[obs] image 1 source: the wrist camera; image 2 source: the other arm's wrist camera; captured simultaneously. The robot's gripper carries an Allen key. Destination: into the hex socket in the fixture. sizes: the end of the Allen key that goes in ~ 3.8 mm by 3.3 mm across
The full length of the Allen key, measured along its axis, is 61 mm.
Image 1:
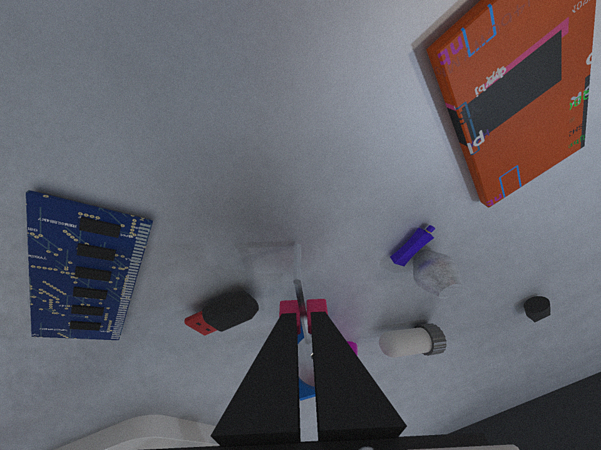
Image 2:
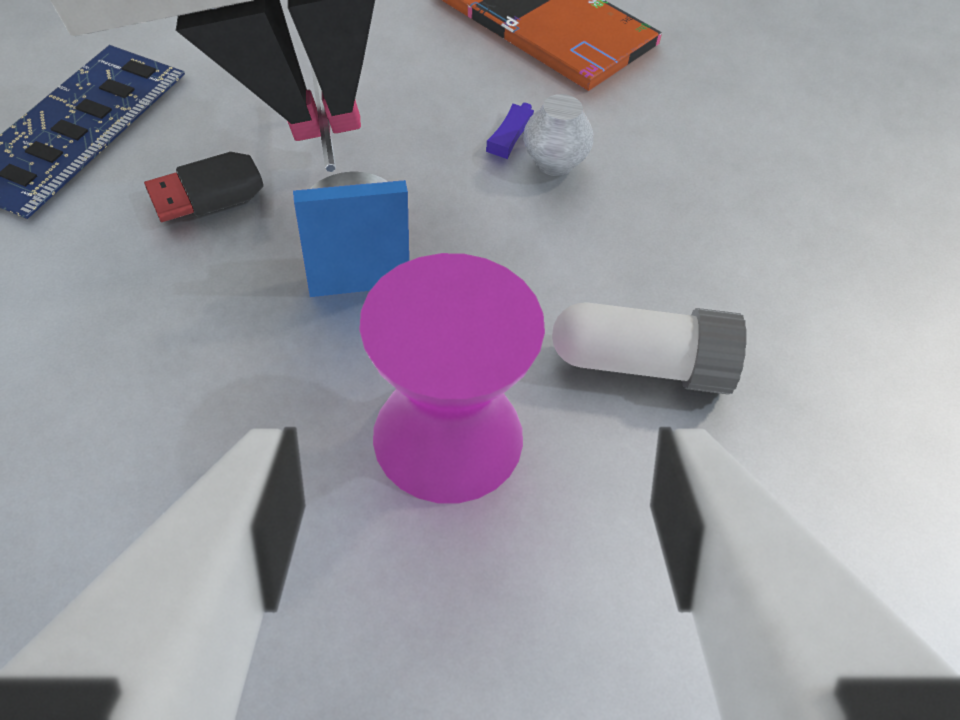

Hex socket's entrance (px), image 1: (314, 356)
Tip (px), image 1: (308, 341)
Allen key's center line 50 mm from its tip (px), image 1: (299, 290)
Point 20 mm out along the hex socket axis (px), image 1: (312, 342)
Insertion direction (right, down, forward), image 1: [0.09, 0.75, 0.65]
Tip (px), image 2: (330, 168)
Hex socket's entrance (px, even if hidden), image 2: (344, 215)
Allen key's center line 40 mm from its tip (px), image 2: (320, 97)
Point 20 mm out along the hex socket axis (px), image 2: (338, 172)
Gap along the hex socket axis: 23 mm
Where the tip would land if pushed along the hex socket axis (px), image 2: (336, 216)
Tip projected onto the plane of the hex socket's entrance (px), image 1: (310, 357)
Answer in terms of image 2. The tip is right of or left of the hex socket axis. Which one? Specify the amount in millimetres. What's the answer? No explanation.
Left, 2 mm
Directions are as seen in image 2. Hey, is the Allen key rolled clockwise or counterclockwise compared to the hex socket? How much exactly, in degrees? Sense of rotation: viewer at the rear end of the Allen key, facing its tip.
Can't tell exactly from this view: probably between 18 deg clockwise and 10 deg counterclockwise. I'd look again from closer, or from another side.
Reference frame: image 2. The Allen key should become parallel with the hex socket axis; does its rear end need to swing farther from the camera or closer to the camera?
Closer
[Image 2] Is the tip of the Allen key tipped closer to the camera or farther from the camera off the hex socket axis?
Closer
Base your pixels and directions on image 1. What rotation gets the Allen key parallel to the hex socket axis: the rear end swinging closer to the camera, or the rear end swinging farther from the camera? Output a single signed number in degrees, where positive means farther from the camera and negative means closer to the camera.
-2
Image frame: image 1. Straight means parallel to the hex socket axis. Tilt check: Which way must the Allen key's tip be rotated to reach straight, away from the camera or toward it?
The tip must be rotated 2° away from the camera.
